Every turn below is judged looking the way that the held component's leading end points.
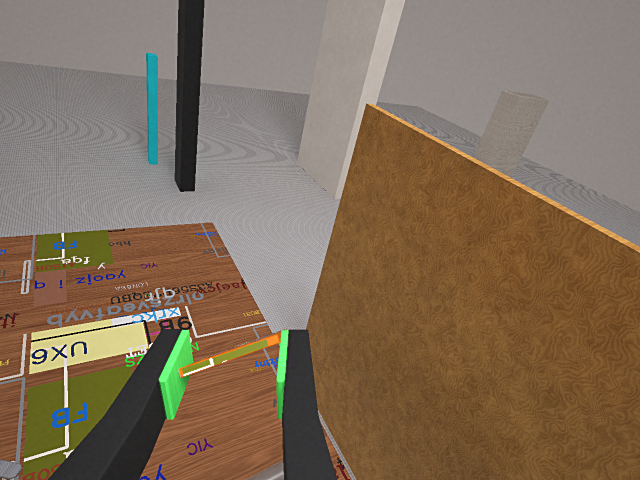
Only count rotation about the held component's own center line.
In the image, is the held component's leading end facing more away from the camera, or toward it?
away
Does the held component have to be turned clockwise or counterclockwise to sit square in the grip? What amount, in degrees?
19 deg clockwise
